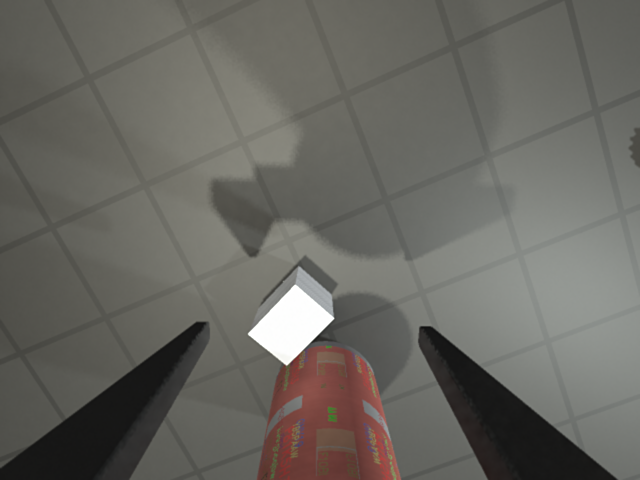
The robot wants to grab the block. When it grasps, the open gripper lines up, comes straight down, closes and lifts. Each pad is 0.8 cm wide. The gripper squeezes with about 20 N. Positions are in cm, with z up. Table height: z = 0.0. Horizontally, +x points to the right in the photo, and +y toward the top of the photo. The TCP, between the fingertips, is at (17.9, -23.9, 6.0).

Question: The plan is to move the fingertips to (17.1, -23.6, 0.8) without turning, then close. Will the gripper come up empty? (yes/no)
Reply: yes

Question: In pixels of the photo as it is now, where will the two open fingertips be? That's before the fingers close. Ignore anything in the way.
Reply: (224, 273) and (372, 277)

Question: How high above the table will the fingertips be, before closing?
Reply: 0.8 cm
